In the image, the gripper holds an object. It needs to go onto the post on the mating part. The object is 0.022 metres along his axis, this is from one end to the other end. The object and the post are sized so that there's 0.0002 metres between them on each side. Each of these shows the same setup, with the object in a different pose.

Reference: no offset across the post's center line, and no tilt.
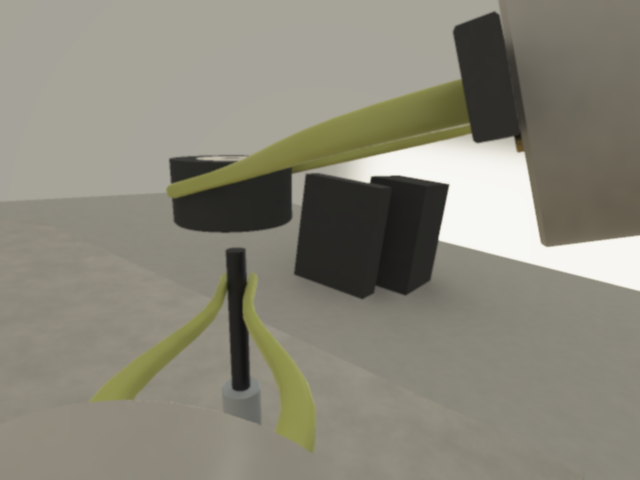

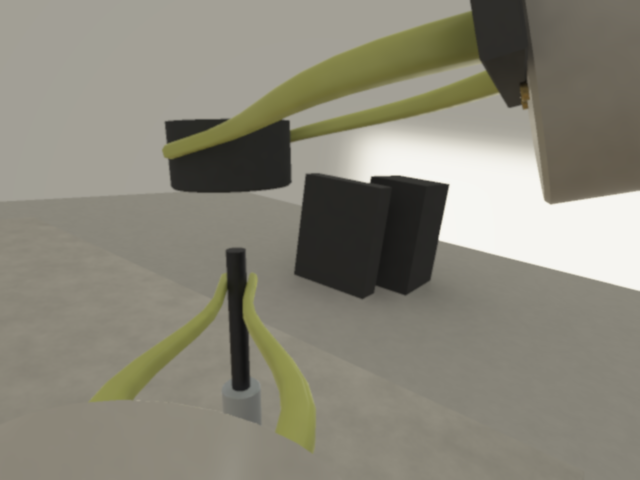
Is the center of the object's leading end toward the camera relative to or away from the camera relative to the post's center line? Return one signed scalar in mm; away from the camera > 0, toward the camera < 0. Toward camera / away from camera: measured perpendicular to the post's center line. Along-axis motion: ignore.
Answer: 0.0
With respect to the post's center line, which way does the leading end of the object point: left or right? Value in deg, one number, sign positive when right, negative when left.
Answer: 1
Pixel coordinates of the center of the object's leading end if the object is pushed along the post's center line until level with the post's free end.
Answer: (235, 249)
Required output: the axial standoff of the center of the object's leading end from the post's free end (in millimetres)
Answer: 23.1 mm

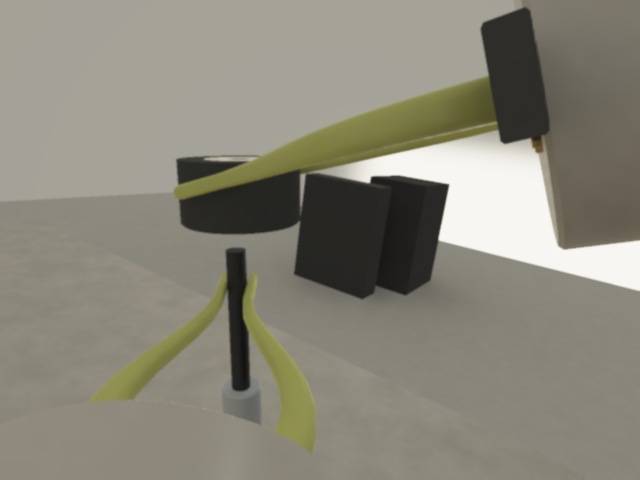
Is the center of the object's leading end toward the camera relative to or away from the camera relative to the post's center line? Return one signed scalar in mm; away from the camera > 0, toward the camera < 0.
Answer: -2.6
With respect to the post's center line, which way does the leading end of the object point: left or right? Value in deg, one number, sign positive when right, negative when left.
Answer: 0
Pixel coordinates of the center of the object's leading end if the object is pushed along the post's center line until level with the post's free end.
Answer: (243, 251)
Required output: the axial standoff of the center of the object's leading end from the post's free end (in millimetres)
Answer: 11.0 mm

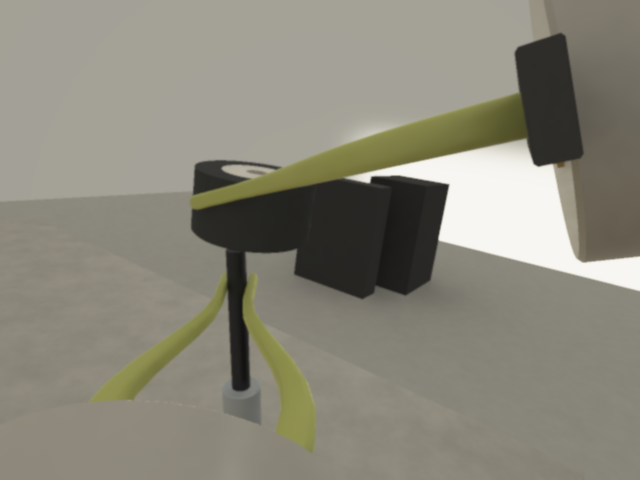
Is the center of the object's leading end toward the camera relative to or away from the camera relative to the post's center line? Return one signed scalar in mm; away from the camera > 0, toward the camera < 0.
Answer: -2.7
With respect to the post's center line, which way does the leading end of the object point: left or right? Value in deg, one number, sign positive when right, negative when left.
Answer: -7
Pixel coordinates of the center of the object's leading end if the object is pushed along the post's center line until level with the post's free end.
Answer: (251, 251)
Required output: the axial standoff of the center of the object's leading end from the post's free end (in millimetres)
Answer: 6.8 mm

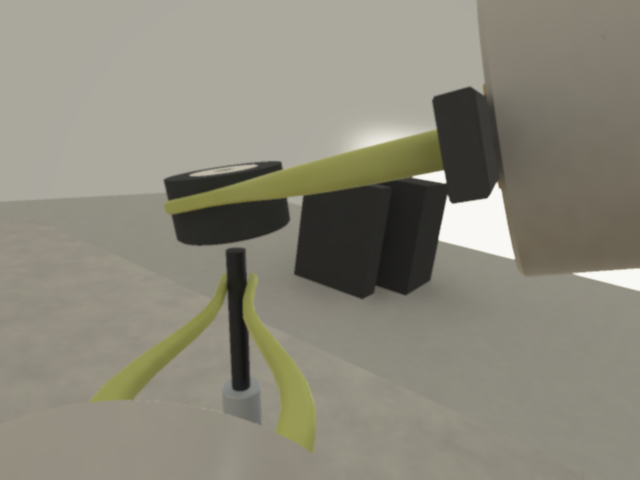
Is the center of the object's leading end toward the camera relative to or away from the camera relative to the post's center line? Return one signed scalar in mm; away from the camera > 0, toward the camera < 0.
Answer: 3.3
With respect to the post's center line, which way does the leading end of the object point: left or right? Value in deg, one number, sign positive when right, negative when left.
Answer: 8
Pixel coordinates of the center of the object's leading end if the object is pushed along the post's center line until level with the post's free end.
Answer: (235, 247)
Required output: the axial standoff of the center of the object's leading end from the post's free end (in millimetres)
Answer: 6.9 mm

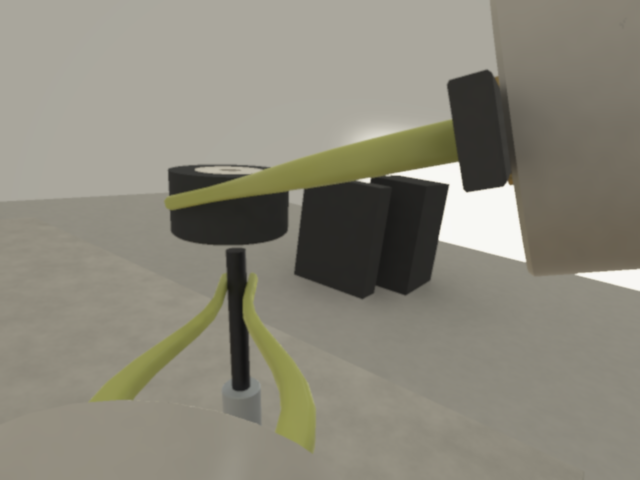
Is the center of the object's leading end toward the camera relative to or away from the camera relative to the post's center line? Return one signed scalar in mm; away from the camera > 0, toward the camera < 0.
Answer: 1.1
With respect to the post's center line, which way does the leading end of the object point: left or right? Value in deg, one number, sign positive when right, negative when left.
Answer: -2
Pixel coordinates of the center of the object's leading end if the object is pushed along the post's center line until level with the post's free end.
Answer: (231, 249)
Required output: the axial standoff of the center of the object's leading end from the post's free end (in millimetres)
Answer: 6.9 mm

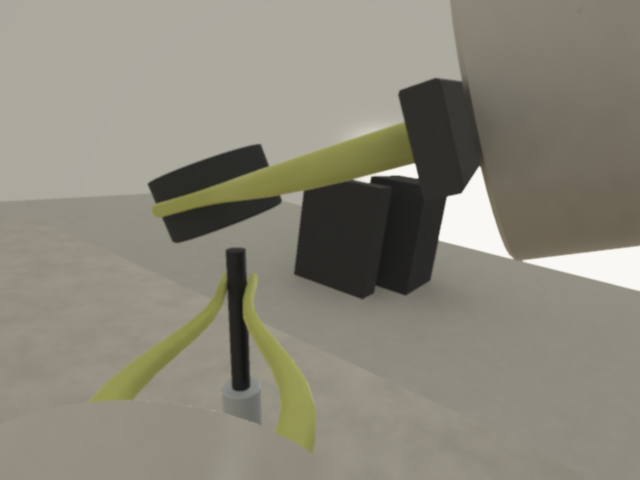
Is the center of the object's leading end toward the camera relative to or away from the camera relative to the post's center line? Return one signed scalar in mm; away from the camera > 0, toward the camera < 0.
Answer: 1.2
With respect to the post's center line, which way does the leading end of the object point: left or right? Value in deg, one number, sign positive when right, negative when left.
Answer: 19
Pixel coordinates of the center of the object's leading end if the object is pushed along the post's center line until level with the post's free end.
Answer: (230, 249)
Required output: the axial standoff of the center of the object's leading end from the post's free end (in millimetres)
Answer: 10.1 mm
